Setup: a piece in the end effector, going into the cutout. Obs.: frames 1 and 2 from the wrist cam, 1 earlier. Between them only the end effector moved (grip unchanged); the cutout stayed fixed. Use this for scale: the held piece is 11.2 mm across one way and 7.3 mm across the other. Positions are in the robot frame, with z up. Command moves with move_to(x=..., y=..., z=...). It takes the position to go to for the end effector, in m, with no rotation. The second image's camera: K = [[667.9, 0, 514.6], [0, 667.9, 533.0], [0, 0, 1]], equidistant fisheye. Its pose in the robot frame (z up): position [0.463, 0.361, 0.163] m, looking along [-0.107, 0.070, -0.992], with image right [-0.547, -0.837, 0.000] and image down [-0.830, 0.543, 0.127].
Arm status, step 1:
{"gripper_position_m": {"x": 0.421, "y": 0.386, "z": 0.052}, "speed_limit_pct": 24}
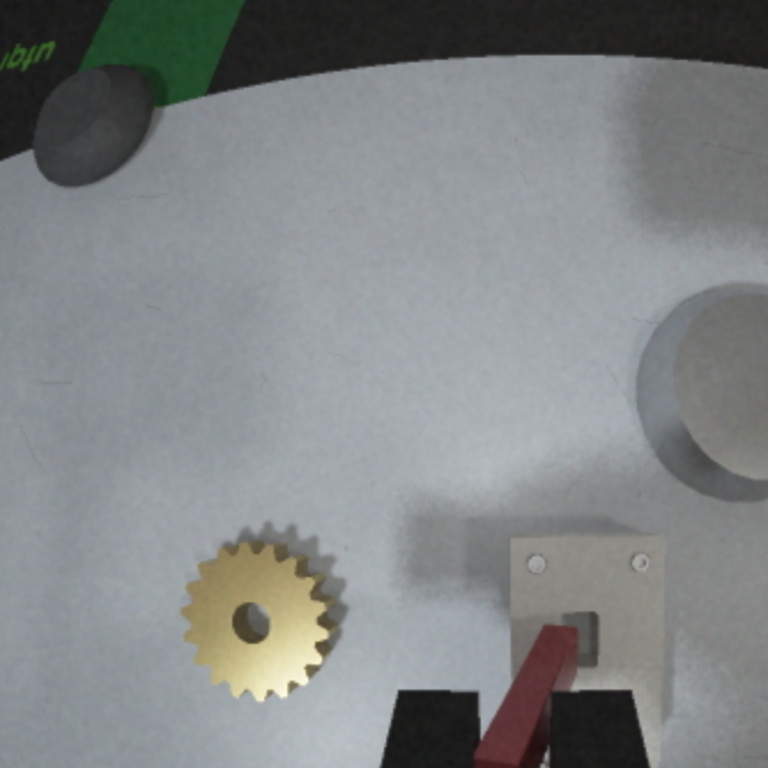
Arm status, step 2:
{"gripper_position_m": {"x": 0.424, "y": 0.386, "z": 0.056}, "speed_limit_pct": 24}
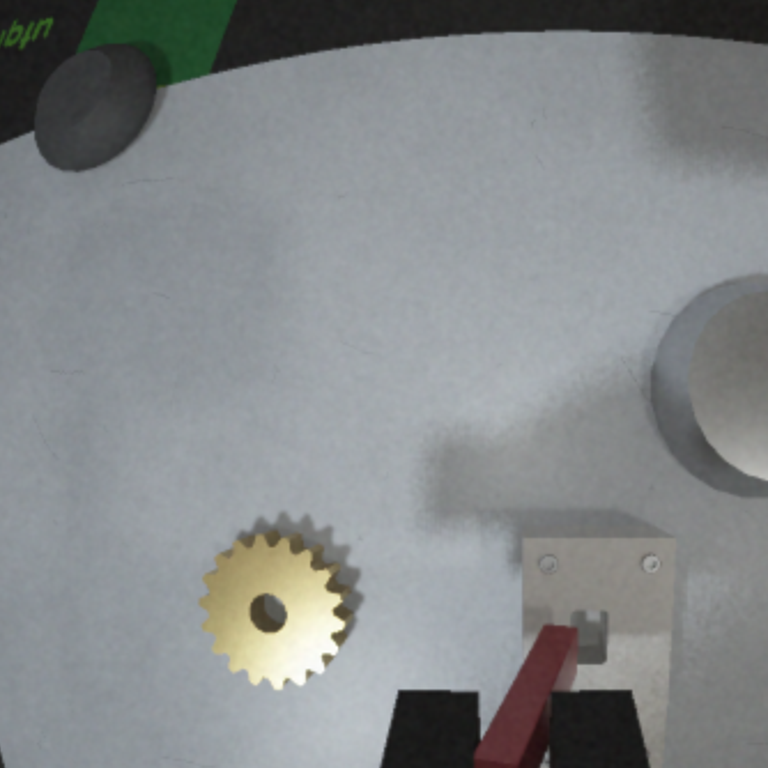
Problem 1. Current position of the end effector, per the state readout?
{"x": 0.424, "y": 0.386, "z": 0.056}
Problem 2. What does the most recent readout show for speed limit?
24%
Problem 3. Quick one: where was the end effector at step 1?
{"x": 0.421, "y": 0.386, "z": 0.052}
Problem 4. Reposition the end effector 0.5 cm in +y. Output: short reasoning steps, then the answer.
Now at {"x": 0.424, "y": 0.386, "z": 0.056}
Move by {"x": 0.000, "y": 0.005, "z": 0.000}
x: 0.424 + 0.000 = 0.424
y: 0.386 + 0.005 = 0.391
z: 0.056 + 0.000 = 0.056
Final answer: move_to(x=0.424, y=0.391, z=0.056)
